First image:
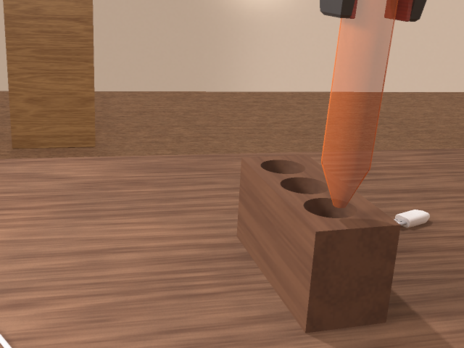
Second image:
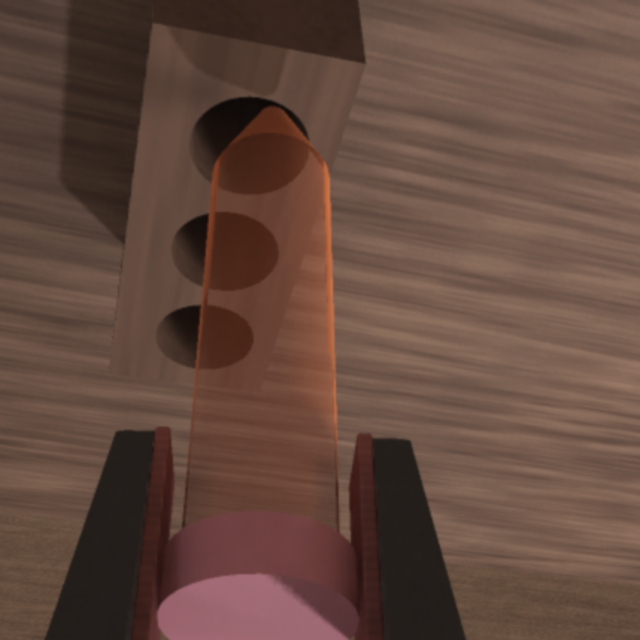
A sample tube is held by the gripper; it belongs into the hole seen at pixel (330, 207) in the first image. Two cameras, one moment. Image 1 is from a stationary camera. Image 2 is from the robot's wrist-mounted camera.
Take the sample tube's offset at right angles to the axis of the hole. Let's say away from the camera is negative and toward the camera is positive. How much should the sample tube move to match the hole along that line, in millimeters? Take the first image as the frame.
-13 mm

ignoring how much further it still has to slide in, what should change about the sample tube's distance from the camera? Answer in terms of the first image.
make it farther

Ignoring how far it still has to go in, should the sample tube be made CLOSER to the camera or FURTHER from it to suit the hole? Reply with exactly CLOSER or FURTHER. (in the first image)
FURTHER

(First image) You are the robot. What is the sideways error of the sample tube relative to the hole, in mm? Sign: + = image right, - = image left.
+4 mm

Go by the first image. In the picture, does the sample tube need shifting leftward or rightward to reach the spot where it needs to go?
It needs shifting leftward.

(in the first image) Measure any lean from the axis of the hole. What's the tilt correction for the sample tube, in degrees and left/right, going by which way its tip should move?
2° right
